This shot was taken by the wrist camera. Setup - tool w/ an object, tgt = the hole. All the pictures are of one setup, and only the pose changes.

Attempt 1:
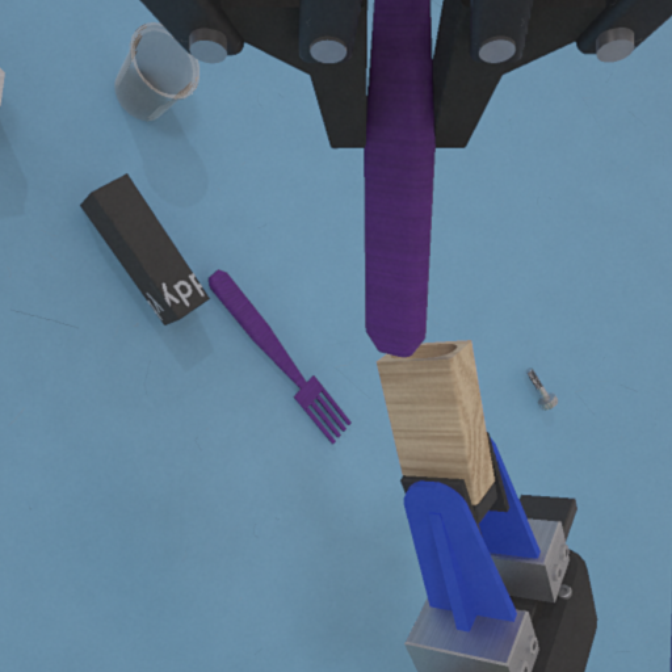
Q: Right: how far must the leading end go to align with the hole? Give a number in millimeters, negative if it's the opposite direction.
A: 6.0

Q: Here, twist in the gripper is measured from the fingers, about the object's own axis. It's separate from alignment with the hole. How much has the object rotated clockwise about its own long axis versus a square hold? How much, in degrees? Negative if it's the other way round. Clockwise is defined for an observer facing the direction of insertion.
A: 29
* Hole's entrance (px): (423, 351)

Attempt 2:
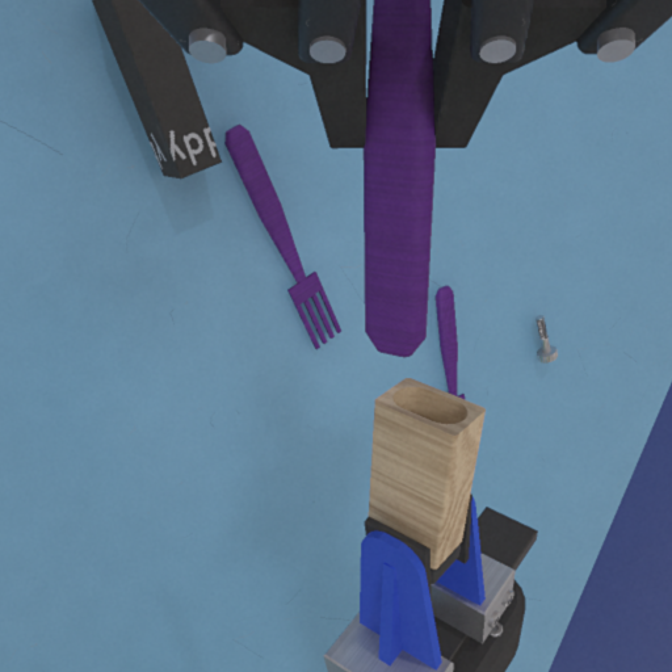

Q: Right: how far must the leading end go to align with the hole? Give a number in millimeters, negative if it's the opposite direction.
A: 8.1

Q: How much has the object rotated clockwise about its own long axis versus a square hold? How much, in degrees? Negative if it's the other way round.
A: 26
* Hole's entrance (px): (430, 404)
